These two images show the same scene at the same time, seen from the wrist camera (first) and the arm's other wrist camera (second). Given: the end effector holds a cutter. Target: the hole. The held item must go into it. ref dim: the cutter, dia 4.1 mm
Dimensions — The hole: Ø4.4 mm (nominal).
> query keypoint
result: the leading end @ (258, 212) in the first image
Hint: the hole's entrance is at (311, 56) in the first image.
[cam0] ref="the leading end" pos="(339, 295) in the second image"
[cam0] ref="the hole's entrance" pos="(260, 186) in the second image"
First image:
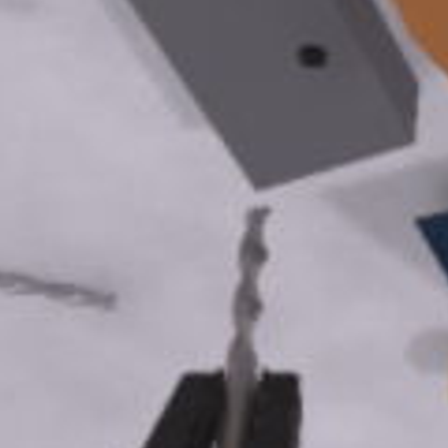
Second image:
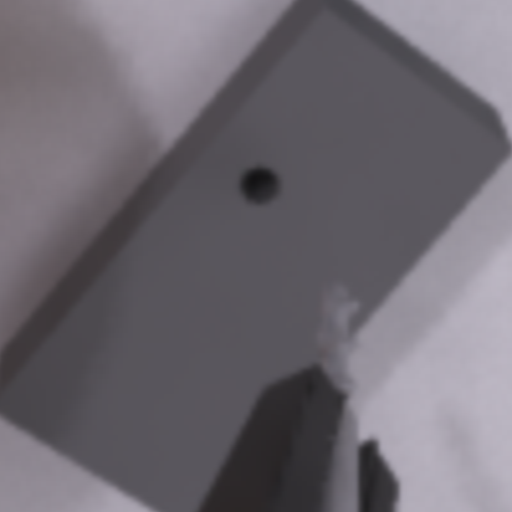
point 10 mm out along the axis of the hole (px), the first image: (304, 97)
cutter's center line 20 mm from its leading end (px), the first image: (247, 311)
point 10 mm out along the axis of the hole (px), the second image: (263, 217)
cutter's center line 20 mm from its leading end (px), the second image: (337, 373)
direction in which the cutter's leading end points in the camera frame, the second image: [-0.16, -0.30, 0.94]
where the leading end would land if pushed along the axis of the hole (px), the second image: (323, 197)
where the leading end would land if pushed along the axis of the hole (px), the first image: (282, 85)

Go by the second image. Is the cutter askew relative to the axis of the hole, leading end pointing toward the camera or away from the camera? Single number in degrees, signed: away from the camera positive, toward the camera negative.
2.4

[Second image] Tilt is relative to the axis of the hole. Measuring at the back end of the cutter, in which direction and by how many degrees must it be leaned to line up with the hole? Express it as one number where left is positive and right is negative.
-4.0°

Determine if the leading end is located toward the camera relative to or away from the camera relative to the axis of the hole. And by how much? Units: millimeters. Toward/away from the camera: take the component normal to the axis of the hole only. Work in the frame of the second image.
2.4 mm away

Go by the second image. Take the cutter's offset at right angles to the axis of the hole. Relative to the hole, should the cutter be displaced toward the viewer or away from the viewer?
Toward the viewer
